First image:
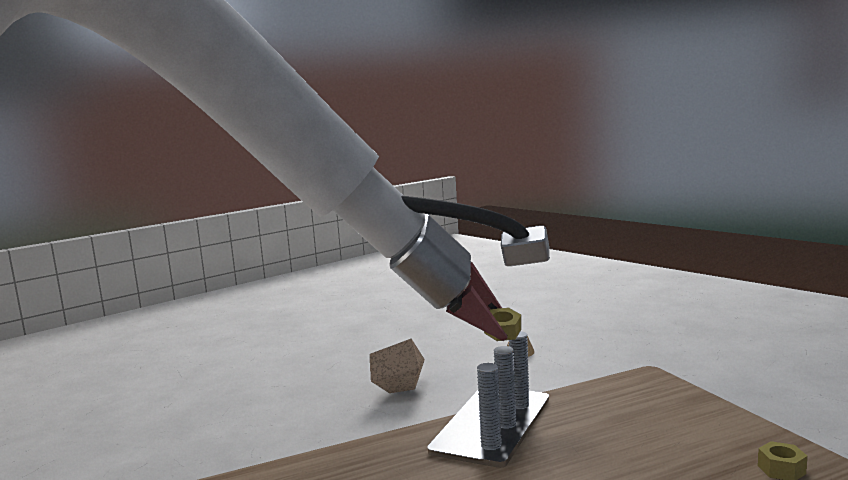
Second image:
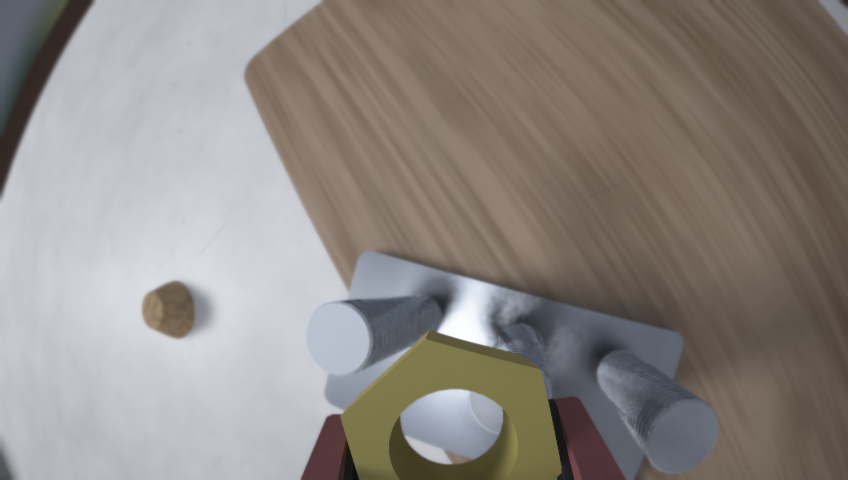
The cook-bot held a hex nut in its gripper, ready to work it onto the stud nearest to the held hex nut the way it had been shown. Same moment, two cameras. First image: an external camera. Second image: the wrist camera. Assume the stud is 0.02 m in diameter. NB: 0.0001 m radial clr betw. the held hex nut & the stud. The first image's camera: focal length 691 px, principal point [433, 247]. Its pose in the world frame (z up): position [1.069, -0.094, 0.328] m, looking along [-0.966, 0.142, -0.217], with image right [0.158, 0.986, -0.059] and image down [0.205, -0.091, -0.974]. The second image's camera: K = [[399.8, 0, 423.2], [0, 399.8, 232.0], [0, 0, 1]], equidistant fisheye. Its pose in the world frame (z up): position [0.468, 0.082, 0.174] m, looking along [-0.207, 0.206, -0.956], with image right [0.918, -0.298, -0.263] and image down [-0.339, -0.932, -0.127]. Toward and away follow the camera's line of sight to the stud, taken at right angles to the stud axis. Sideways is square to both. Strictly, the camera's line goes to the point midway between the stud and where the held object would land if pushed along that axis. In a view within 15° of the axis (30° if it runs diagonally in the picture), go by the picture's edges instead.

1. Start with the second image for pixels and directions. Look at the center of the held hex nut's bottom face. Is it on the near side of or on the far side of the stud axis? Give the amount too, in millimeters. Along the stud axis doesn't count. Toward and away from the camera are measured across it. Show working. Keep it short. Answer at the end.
The second image: leading end at [451, 418], stud at [509, 398]
The first image: leading end at [503, 331], stud at [503, 349]
Let g be the gap along the axis, d the offset away from the second image's camera, and s the offset to the right in the second image
s ≈ -9.6 mm
In the second image it looks 6.2 mm out along the axis: 0.28 g + 0.94 d + 0.17 s = 6.2
In the first image it looks 17.0 mm out along the axis: 0.93 g + 0.15 d - 0.33 s = 17.0
Solving: g = 14.2 mm, d = 4.1 mm
Answer: Far side, 4.1 mm
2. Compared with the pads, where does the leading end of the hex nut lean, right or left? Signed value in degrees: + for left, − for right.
0
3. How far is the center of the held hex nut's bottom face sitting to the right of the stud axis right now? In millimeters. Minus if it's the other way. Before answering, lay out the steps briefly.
Leading end at [451, 418], stud at [509, 398]
Gap along the axis ≈ 14.2 mm
Pushed straight on, it lands at [464, 399]
Its miss has a component of 41.7 px left
Scale that way ≈ 4.35 px/mm
Offset = 41.7 / 4.35 = 9.6 mm
Answer: -9.6
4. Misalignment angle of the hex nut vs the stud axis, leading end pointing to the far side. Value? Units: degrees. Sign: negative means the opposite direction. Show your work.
If it were straight, the hex nut would be seen about 22° from end-on
It's seen about 17° from end-on
Its rear end leans 22 - 17 = 5° to the near side, so its leading end points to the far side
Answer: 5
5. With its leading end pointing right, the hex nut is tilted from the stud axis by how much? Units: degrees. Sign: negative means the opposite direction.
-11
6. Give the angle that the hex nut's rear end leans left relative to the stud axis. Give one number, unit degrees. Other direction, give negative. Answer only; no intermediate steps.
-11
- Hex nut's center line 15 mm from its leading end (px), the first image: [502, 318]
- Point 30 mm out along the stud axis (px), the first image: [502, 319]
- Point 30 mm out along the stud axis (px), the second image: [497, 450]
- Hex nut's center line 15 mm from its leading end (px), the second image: [453, 445]
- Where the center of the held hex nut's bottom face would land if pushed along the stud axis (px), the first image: [503, 345]
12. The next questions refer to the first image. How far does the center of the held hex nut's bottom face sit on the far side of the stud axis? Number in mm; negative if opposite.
10.4
